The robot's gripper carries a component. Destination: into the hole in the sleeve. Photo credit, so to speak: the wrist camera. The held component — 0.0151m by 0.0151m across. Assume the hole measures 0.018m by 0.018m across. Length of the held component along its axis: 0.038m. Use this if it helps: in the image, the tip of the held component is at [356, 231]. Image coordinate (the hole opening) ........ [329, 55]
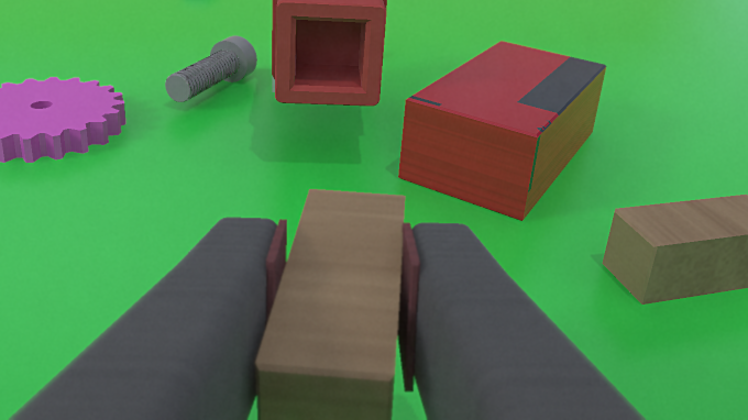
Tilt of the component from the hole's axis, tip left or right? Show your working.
Tip at [356, 231]
30 mm back along its center line: [332, 369]
If it were straight, that would be at [368, 368]
The difference has a component of 36.1 px left
At about 8.22 px/mm, that's 36.1 / 8.22 = 4.4 mm
Its back end leans asin(4.4 / 30) = 8° that way, so its tip points right
Final answer: Right
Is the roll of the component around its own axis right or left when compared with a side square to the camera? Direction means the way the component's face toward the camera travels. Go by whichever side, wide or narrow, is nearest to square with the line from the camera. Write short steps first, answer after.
Across its tip, its midline runs from [312, 227] to [399, 234]
Square to the camera, that would run from [313, 223] to [399, 238]
So it's rolled about 6° left
Final answer: Left
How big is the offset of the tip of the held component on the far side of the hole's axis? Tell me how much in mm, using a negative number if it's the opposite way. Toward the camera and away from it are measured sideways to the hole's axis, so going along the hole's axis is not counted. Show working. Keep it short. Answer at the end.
Tip at [356, 231], hole at [329, 55]
Gap along the axis ≈ 77.1 mm
Pushed straight in, it lands at [341, 66]
Its miss has a component of 11.8 px farther from the camera
Scale that way ≈ 3.6 px/mm
Offset = 11.8 / 3.6 = 3.3 mm
Final answer: 3.3
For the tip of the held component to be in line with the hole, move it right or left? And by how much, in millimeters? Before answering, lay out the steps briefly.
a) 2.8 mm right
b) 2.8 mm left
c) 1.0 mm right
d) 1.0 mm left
Tip at [356, 231], hole at [329, 55]
Gap along the axis ≈ 77.1 mm
Pushed straight in, it lands at [341, 66]
Its miss has a component of 10.6 px right
Scale that way ≈ 3.83 px/mm
Offset = 10.6 / 3.83 = 2.8 mm
Final answer: b
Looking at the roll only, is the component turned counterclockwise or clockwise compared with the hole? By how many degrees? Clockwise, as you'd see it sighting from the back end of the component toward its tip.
Counterclockwise, 2°
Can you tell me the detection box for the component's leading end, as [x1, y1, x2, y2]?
[312, 190, 402, 270]
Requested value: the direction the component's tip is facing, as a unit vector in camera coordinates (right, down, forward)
[0.07, -0.39, 0.92]
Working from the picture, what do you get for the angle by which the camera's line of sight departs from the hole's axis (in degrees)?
19°
